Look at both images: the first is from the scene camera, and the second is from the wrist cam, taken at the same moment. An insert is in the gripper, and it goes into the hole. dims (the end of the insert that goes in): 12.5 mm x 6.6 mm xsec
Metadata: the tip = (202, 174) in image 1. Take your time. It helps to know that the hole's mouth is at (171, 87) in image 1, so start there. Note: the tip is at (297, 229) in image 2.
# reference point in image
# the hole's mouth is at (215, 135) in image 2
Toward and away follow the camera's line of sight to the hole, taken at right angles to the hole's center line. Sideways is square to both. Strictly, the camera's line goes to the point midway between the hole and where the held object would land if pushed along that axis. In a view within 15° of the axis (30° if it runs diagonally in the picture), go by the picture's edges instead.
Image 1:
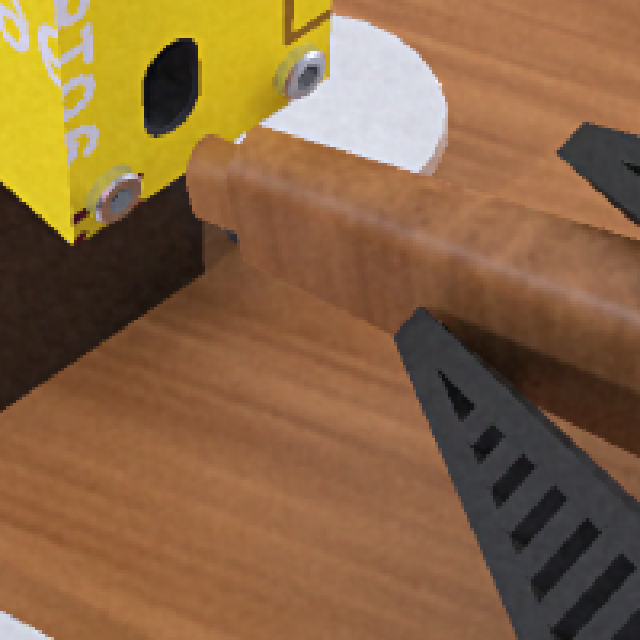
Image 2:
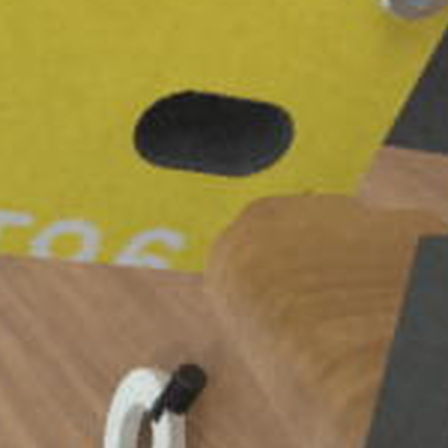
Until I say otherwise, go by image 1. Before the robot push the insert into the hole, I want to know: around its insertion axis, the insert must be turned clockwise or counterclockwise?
Clockwise
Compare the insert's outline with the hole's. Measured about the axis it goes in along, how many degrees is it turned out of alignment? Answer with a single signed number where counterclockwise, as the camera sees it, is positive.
+10 degrees
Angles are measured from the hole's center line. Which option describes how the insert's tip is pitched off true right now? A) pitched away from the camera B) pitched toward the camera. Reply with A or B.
B
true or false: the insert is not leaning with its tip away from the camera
true
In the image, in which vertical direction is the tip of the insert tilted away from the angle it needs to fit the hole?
Down
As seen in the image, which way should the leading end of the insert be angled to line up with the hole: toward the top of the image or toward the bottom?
top
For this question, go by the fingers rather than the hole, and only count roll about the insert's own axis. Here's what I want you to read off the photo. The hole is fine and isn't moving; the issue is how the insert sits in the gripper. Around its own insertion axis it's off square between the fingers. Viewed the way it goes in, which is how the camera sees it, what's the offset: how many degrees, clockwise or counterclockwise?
23 degrees clockwise
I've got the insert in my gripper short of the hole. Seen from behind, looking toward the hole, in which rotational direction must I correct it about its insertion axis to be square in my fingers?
Counter-clockwise
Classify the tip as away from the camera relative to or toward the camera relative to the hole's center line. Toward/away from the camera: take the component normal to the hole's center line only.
Away
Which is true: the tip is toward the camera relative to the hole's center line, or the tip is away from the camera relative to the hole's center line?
Away
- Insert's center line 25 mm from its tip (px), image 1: (402, 255)
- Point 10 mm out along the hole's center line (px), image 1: (230, 136)
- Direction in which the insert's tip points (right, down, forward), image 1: [-0.84, -0.35, 0.41]
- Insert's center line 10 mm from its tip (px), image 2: (349, 279)
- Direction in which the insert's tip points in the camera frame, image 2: [-0.51, -0.38, 0.77]
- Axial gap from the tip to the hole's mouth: 8 mm
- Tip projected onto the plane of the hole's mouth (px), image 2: (268, 167)
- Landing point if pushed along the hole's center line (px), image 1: (156, 135)
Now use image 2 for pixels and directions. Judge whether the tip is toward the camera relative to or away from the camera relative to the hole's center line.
Away
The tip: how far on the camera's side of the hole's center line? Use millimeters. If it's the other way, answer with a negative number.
-6
